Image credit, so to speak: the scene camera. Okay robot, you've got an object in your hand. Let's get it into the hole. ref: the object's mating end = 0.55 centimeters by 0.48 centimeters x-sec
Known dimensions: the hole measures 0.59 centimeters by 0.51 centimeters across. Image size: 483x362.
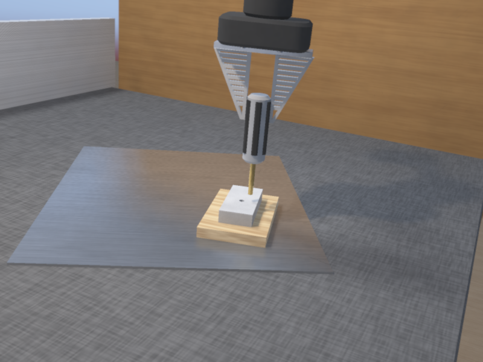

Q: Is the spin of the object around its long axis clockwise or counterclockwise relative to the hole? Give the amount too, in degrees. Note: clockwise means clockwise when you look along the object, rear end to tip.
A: Can't tell exactly from this view: somewhere between 21° clockwise and 66° counterclockwise. I'd look again from closer, or from another side.

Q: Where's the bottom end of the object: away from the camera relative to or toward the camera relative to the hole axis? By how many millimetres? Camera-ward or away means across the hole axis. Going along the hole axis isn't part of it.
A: Unclear from this view: somewhere between 4.0 mm toward and 8.0 mm away. I'd look again from closer, or from another side.
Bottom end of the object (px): (250, 194)
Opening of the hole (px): (241, 200)
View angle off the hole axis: 67°
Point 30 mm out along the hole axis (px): (244, 173)
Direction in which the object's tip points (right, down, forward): [-0.08, 0.93, 0.35]
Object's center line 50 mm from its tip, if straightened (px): (254, 148)
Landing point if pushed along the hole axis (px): (249, 201)
